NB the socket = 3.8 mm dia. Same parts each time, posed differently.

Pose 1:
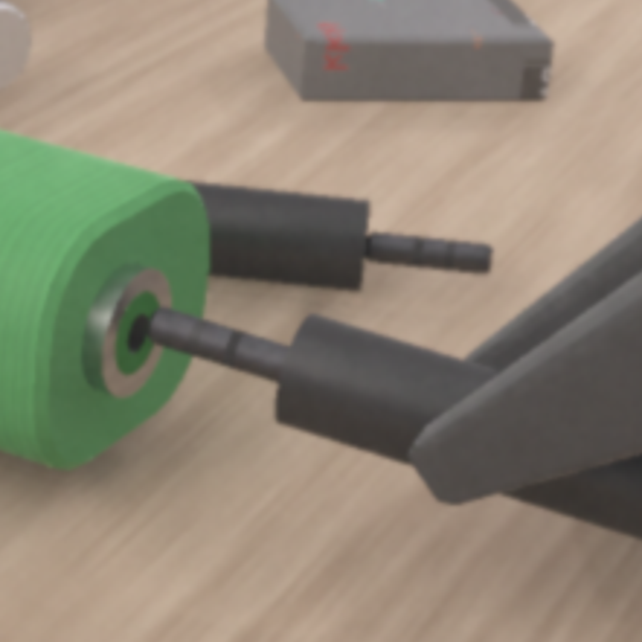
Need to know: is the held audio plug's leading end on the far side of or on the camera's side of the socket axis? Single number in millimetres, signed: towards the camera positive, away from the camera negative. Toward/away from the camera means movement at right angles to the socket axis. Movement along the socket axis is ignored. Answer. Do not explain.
1
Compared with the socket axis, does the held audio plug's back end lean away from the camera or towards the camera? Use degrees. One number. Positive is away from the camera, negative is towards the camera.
9
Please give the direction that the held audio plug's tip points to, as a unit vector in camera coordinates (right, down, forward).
[-0.93, -0.29, 0.24]

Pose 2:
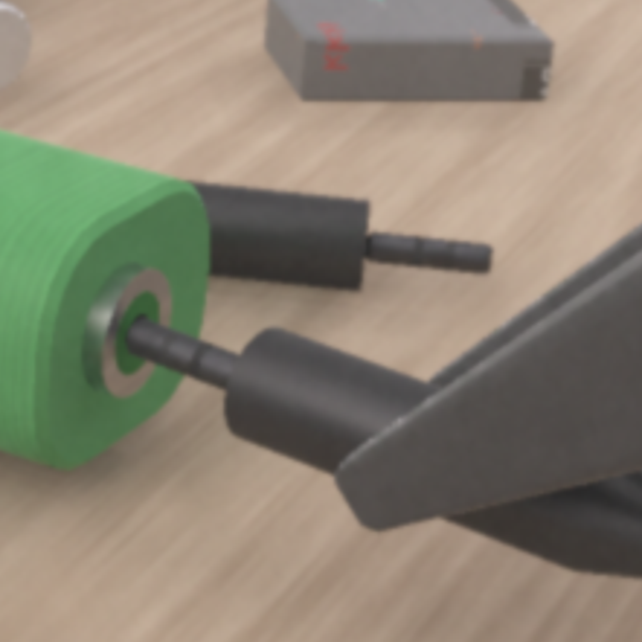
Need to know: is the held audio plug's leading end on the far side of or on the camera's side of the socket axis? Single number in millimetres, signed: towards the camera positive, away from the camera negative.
1
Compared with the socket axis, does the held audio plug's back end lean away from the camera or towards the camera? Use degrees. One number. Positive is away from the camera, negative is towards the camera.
-7
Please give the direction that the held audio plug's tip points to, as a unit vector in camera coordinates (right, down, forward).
[-0.81, -0.31, 0.49]

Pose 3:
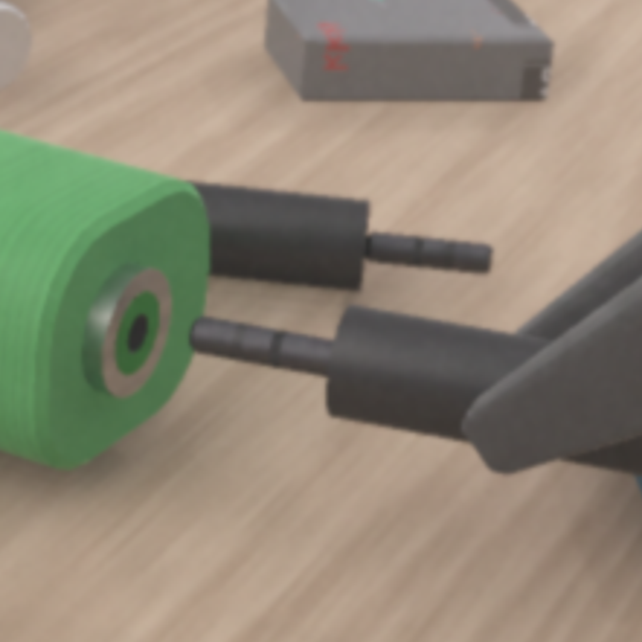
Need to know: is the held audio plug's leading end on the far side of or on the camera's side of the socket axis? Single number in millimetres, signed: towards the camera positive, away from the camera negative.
-2
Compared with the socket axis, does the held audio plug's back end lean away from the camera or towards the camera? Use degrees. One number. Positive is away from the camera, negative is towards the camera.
9
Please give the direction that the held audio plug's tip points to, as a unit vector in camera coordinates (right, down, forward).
[-0.96, -0.18, 0.23]

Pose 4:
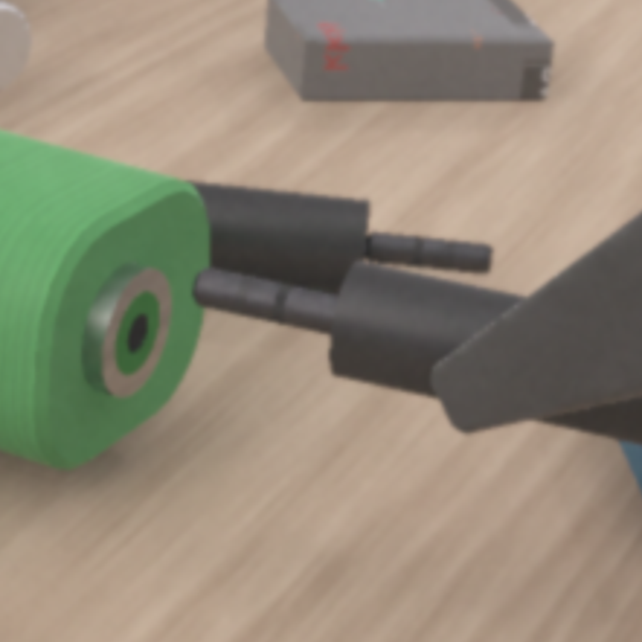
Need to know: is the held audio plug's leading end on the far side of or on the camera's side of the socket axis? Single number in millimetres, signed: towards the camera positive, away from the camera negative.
3
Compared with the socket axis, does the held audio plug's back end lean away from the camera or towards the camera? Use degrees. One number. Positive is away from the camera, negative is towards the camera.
8
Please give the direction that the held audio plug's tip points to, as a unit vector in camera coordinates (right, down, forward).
[-0.94, -0.21, 0.25]

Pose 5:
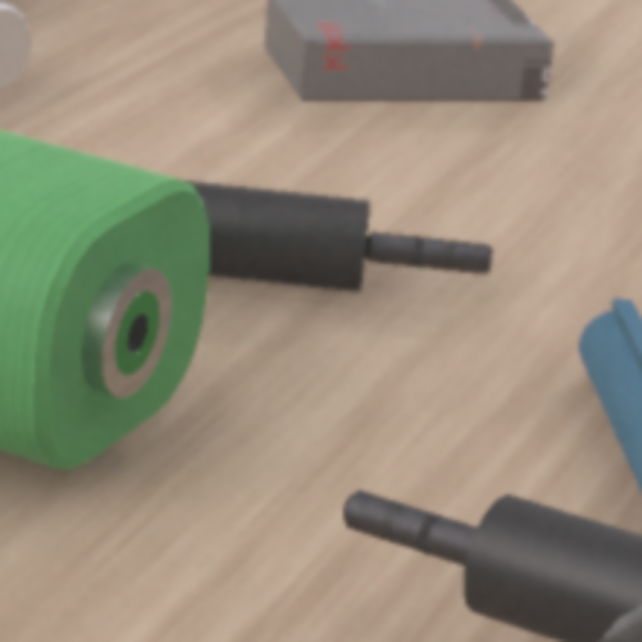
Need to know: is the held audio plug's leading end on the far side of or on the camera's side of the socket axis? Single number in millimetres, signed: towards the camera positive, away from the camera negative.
3
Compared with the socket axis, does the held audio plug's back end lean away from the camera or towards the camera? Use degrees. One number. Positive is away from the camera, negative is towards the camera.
-6
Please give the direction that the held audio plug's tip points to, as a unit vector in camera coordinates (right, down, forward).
[-0.84, -0.25, 0.48]

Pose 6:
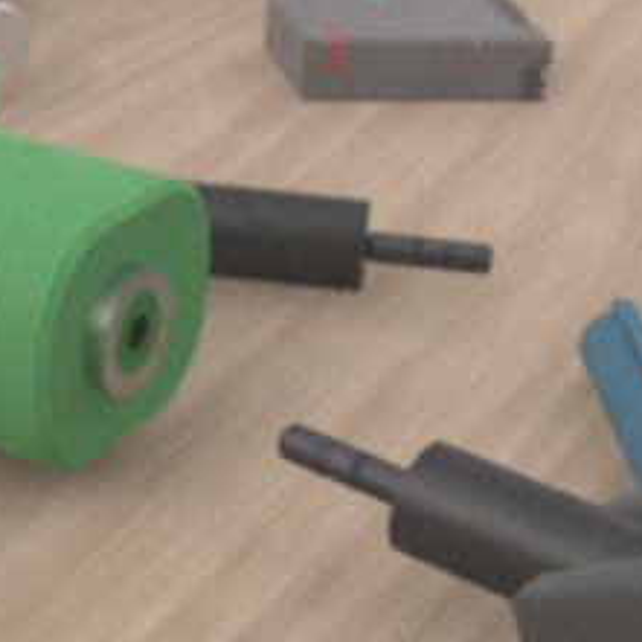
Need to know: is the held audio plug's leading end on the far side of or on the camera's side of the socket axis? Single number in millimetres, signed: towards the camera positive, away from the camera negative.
-2
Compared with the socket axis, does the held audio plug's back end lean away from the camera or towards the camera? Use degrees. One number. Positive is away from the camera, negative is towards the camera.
-4
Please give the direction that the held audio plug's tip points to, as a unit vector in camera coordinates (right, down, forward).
[-0.83, -0.34, 0.44]

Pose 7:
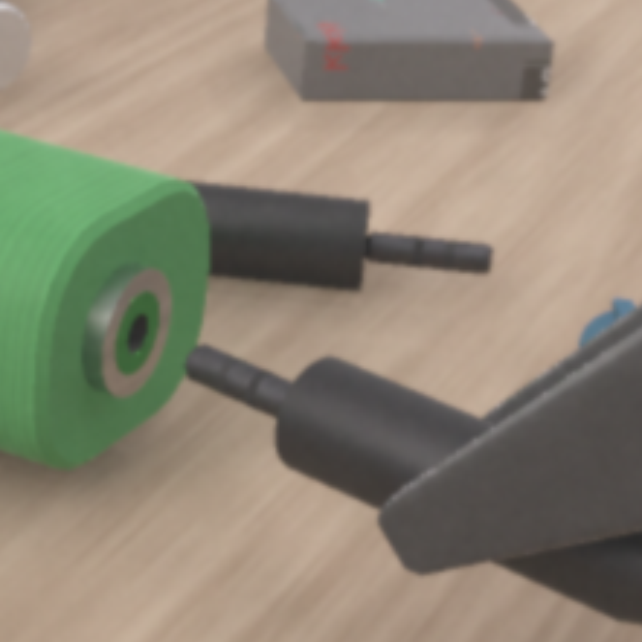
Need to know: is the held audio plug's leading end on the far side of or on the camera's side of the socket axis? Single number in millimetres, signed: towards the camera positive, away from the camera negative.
4
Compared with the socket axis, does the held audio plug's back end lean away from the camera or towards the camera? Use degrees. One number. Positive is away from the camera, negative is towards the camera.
-13
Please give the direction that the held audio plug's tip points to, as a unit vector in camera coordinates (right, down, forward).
[-0.75, -0.33, 0.57]
